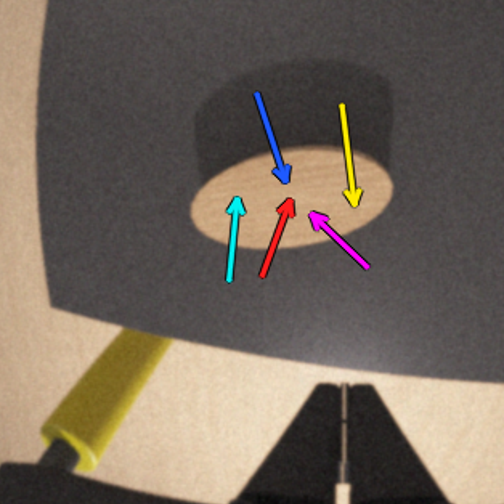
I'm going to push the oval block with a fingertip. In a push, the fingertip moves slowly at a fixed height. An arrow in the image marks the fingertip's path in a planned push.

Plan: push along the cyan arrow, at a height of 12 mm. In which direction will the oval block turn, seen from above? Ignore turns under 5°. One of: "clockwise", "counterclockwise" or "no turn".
clockwise
